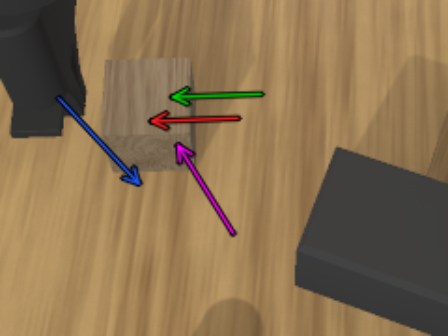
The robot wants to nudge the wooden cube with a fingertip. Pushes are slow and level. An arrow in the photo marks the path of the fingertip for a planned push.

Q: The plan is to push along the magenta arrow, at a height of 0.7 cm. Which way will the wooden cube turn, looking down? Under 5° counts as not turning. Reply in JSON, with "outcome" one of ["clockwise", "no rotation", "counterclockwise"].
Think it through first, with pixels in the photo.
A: The push goes from [233, 233] to [178, 145].
In the photo, it goes mostly up.
The center of mass is at [151, 115]. Projected to the push's height, it's at [154, 129].
The push's line passes right of the center of mass.
Pushing up, right of the center of mass, turns it counterclockwise.
Answer: {"outcome": "counterclockwise"}
